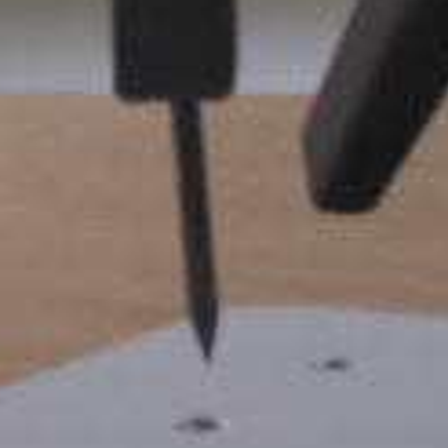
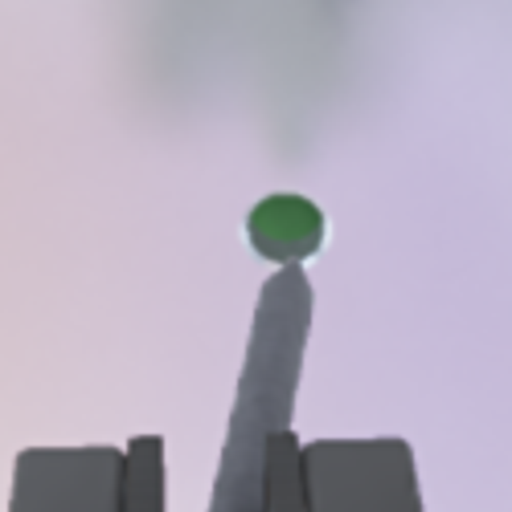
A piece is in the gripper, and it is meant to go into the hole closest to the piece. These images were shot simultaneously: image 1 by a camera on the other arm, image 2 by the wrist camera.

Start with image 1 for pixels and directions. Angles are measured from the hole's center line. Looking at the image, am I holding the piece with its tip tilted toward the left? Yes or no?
No
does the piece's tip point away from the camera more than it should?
no
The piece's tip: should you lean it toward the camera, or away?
away
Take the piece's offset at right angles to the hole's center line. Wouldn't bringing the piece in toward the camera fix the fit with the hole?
No
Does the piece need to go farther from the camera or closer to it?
Farther from the camera, by 0.8 mm.
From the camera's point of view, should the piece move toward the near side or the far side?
Toward the far side.
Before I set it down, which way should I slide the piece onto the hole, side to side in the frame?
Left
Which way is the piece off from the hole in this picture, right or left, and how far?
Right, 1.3 mm
